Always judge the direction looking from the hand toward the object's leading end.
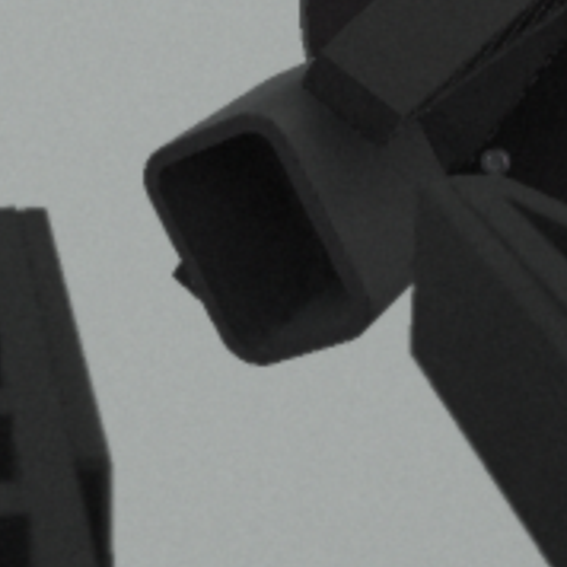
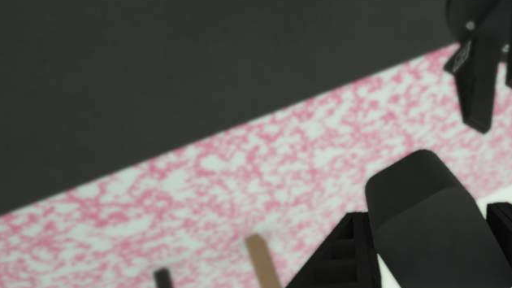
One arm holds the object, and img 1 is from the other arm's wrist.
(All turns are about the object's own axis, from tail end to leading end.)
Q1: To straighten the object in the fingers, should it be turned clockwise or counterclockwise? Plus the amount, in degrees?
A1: clockwise, 28°
